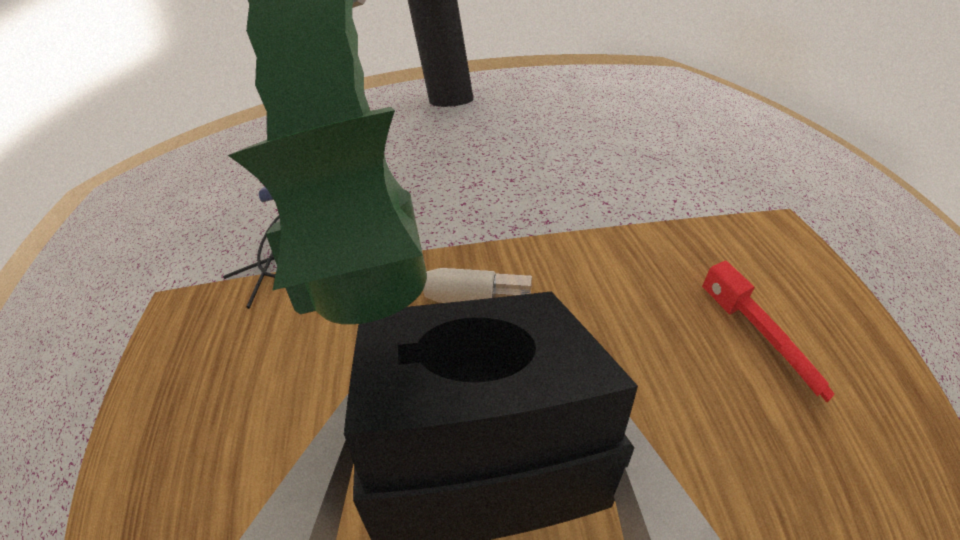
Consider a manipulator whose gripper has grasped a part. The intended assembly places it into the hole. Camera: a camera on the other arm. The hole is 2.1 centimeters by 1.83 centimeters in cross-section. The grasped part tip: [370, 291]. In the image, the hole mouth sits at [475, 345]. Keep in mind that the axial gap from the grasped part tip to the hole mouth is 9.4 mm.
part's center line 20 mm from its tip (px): [335, 155]
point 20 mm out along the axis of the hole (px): [472, 216]
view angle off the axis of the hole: 57°
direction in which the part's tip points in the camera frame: [0.12, 0.88, 0.46]
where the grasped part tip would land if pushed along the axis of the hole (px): [379, 346]

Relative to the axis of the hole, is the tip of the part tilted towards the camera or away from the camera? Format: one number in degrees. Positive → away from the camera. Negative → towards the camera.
6

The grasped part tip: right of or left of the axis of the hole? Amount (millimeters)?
14.9 mm left

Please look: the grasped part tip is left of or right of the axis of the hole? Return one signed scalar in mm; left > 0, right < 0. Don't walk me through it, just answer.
14.9

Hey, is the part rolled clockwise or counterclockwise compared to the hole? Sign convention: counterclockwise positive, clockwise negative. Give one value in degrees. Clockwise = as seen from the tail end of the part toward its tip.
2
